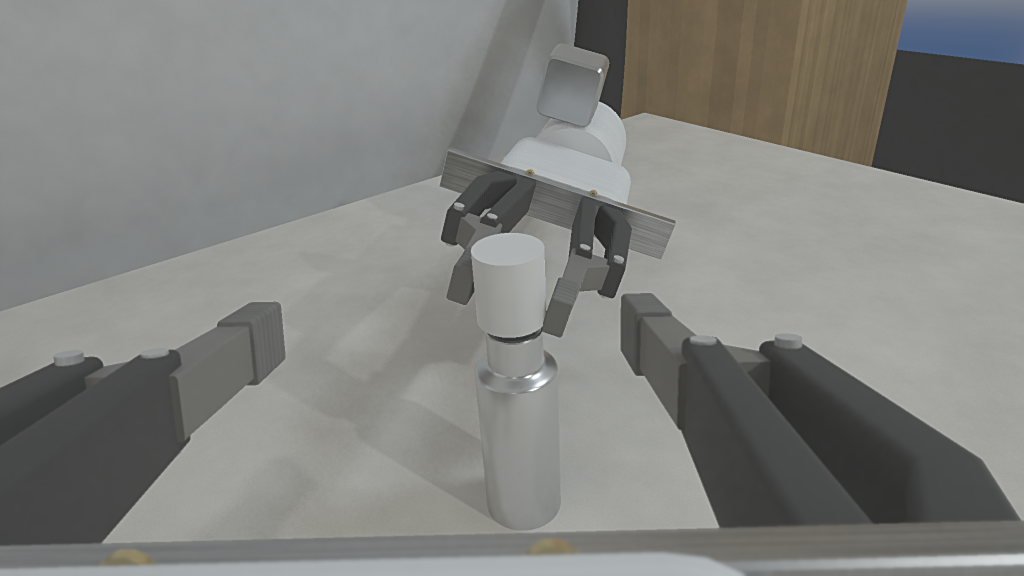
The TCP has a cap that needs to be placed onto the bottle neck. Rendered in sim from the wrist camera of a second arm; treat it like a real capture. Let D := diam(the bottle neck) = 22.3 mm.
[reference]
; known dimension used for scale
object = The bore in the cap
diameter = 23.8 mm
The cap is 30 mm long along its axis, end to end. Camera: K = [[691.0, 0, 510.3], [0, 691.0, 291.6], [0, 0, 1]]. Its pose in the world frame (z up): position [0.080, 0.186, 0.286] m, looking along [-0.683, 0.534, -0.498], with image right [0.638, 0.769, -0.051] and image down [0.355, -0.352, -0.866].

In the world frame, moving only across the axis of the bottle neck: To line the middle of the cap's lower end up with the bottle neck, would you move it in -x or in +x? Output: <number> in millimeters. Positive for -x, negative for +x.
1.4
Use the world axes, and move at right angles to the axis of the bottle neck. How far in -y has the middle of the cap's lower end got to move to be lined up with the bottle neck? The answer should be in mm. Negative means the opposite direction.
-1.8
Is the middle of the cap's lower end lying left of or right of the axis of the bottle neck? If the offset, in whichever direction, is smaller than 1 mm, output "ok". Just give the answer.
ok
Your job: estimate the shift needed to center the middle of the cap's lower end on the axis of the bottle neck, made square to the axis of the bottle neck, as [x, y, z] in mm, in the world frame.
[-1.4, 1.8, 0.0]
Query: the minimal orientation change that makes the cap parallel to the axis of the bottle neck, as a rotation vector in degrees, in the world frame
[0, 0, 0]
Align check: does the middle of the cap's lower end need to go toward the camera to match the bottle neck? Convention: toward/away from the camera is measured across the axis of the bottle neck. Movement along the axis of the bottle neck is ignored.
No
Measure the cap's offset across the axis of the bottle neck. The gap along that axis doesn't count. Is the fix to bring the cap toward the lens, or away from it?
Away from the lens, 2.2 mm.
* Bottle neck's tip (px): (513, 327)
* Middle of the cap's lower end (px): (511, 318)
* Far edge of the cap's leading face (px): (510, 301)
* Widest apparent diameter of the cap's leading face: 69 px
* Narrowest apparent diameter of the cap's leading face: 37 px
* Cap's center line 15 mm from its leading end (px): (509, 284)
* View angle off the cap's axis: 58°
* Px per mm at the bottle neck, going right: 2.6
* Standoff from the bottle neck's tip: 5.5 mm
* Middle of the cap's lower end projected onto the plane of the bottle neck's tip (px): (512, 331)
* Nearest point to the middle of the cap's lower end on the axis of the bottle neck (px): (513, 315)
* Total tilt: 0°
